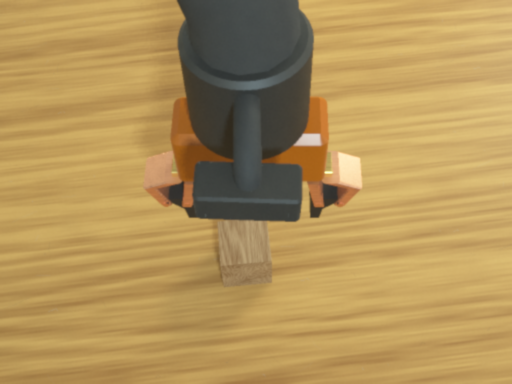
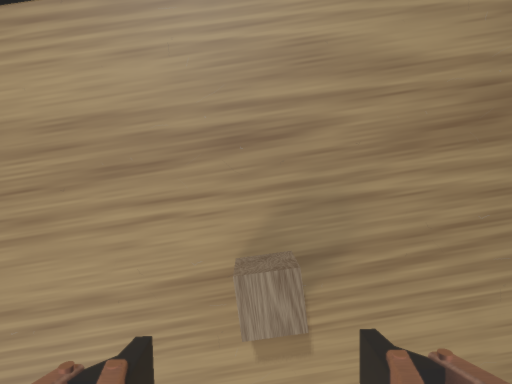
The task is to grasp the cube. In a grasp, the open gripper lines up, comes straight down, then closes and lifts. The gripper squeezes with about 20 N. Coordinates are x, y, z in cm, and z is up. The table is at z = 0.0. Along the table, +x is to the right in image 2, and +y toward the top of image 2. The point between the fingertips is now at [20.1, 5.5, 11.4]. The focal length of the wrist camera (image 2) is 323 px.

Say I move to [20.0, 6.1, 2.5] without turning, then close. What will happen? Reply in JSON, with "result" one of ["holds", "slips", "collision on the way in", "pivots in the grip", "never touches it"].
{"result": "holds"}

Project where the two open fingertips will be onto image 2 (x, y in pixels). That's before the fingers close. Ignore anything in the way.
[191, 276] and [313, 272]

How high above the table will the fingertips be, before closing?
2.5 cm

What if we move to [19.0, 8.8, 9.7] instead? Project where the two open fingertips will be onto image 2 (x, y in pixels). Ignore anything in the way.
[137, 269] and [323, 263]

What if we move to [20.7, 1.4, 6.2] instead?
[192, 377] and [336, 372]

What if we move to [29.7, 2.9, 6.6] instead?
[352, 354] and [498, 349]

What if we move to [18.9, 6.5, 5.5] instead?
[161, 285] and [304, 281]

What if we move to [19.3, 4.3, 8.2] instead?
[156, 348] and [322, 342]

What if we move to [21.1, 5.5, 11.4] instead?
[178, 363] and [383, 356]

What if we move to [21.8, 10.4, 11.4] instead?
[194, 240] and [404, 234]
